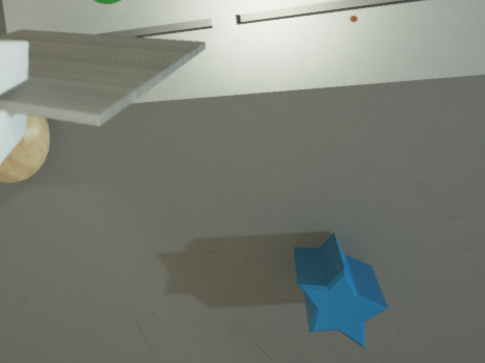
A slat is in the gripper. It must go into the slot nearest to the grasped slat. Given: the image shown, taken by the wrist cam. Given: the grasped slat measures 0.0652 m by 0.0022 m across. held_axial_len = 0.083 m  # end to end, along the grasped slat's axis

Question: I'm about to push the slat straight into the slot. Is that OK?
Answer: No. Swing the slat's tail end 7° right and 6° up in the image, pivoting on its leading end. Roll it 11° counterclockwise, as seen from its tail end. Then push it straight in.
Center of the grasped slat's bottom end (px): (105, 38)
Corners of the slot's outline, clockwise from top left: (32, 42), (211, 18), (212, 28), (33, 51)
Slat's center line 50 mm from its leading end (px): (32, 67)
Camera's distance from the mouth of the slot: 20.6 cm
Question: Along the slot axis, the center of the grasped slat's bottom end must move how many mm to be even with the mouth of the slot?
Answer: Can't tell exactly when looking along the axis: roughly 13 to 35 mm. A side view would help.
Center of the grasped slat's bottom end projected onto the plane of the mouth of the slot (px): (117, 35)
